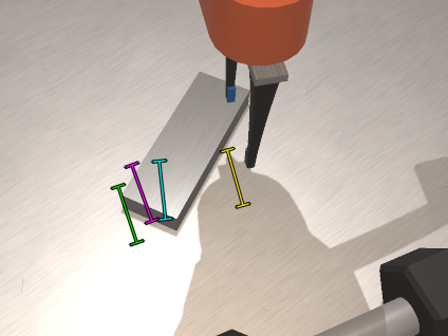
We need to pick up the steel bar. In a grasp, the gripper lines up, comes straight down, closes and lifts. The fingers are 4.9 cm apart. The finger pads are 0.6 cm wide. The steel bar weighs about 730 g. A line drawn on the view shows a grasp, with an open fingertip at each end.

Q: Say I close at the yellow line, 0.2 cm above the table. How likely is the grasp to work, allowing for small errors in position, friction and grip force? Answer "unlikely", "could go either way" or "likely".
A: unlikely
